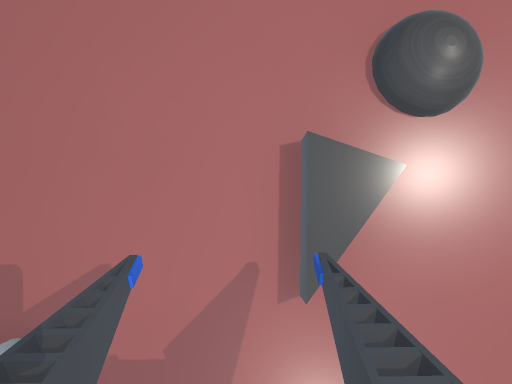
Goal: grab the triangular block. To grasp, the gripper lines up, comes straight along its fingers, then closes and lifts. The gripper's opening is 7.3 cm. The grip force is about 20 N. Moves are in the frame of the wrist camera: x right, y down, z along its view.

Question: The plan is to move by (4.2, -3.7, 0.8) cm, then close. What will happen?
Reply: The fingers miss it, and close on air.

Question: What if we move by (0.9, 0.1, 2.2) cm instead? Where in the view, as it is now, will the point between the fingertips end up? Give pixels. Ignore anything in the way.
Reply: (249, 252)

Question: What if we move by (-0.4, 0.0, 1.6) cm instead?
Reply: (223, 252)

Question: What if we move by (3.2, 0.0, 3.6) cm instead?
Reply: (293, 246)

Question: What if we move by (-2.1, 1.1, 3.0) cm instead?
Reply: (192, 269)

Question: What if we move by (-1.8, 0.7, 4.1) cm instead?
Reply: (200, 258)

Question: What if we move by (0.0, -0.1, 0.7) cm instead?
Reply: (229, 254)

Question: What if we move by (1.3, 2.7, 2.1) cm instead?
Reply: (258, 306)
